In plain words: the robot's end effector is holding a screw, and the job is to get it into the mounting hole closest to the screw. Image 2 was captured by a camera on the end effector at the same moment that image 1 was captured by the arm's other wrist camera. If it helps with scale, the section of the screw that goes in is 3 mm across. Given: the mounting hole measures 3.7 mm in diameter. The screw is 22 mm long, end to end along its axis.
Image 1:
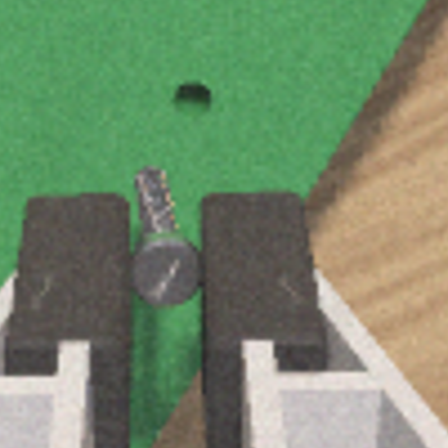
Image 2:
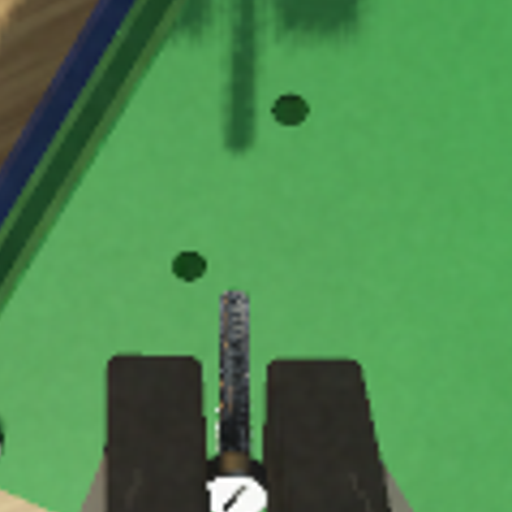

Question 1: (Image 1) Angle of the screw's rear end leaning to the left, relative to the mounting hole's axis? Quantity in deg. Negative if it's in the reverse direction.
-3
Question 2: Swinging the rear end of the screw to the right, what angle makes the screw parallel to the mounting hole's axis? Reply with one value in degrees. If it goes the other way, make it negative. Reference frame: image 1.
-3
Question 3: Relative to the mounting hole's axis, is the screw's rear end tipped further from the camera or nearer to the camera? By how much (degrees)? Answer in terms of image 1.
nearer, 8°
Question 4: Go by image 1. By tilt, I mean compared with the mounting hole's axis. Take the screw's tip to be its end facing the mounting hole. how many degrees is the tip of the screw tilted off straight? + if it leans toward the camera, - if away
-8°
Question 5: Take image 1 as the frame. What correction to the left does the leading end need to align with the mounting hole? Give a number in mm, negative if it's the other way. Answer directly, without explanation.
-4.0
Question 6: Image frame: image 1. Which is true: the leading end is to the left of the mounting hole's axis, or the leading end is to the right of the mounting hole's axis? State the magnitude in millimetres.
left, 4.0 mm
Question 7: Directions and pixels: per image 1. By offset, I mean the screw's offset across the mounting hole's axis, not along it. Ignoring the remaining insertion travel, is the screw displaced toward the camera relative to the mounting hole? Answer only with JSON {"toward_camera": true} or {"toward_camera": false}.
{"toward_camera": false}
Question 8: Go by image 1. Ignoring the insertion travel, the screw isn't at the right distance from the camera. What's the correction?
Bring it closer to the camera.
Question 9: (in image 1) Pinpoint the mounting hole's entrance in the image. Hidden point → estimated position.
[192, 100]
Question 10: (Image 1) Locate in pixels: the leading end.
[151, 180]
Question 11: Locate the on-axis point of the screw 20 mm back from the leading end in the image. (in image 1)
[164, 264]
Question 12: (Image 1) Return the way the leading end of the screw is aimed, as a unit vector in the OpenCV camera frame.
[-0.05, -0.41, 0.91]
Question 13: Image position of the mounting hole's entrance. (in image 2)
[189, 266]
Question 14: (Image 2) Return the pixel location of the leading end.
[234, 299]
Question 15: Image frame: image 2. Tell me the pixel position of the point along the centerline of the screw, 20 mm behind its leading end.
[234, 474]
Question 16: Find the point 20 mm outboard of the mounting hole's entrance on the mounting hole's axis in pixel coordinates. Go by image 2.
[196, 402]
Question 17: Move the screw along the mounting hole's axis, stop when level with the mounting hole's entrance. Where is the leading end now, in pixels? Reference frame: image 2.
[228, 237]
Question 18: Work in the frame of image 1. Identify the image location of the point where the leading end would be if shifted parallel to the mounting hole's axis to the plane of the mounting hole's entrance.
[151, 134]
